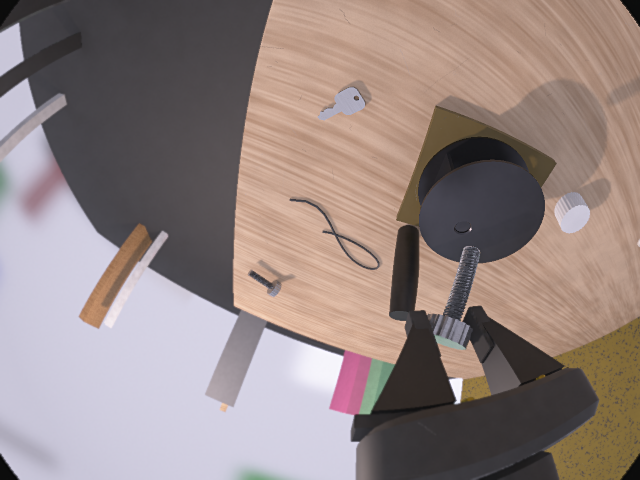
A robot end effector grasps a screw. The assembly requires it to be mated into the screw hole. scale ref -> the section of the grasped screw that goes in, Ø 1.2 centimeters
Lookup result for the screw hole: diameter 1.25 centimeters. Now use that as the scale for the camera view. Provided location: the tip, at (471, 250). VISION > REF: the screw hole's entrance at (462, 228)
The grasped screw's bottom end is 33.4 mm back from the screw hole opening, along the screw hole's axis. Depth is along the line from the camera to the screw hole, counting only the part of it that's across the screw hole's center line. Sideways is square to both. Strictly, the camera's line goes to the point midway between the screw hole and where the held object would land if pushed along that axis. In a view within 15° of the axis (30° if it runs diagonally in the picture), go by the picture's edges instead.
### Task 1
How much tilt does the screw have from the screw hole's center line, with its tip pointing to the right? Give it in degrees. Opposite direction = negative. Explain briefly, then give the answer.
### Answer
Tip at (471, 250)
50 mm back along its center line: (448, 327)
If it were straight, that would be at (478, 326)
The difference has a component of 31.0 px to the left
At about 1.8 px/mm, that's 31.0 / 1.8 = 17.2 mm
Its back end leans asin(17.2 / 50) = 20° that way, so its tip points to the right
Answer: 20
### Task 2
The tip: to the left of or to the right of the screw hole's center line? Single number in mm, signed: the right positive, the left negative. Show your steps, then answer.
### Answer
Tip at (471, 250), screw hole at (462, 228)
Gap along the axis ≈ 33.4 mm
Pushed straight in, it lands at (465, 213)
Its miss has a component of 5.0 px to the right
Scale that way ≈ 1.29 px/mm
Offset = 5.0 / 1.29 = 3.9 mm
Answer: 3.9
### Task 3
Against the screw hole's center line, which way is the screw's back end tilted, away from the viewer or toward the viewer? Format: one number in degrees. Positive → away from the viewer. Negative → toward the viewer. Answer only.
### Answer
7
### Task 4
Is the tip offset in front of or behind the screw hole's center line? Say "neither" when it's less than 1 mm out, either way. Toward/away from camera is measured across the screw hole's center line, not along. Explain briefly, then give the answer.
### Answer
Tip at (471, 250), screw hole at (462, 228)
Gap along the axis ≈ 33.4 mm
Pushed straight in, it lands at (465, 213)
Its miss has a component of 13.7 px toward the viewer
Scale that way ≈ 0.97 px/mm
Offset = 13.7 / 0.97 = 14.1 mm
Answer: In front
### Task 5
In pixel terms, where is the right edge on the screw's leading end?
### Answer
(480, 251)
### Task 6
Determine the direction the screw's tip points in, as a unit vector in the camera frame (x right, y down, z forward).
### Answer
[0.48, -0.82, 0.31]
